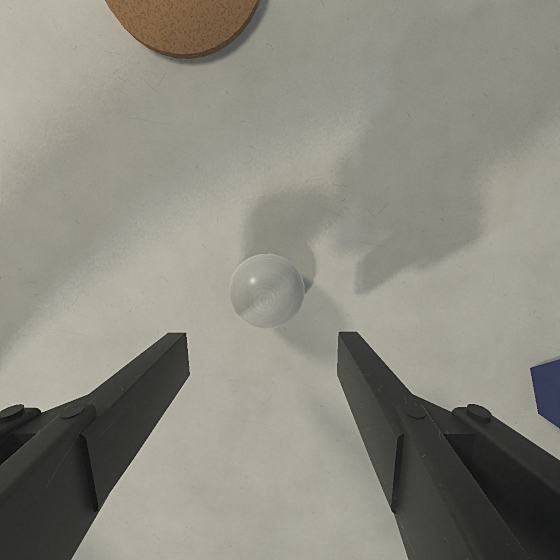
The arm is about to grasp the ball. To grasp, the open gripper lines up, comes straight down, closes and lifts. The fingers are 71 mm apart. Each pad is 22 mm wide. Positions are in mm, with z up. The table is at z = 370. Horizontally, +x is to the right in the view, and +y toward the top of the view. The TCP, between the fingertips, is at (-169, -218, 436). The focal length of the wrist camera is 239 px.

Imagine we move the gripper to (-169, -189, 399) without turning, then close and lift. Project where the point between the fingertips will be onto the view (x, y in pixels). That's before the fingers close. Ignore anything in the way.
(266, 278)

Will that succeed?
Yes.
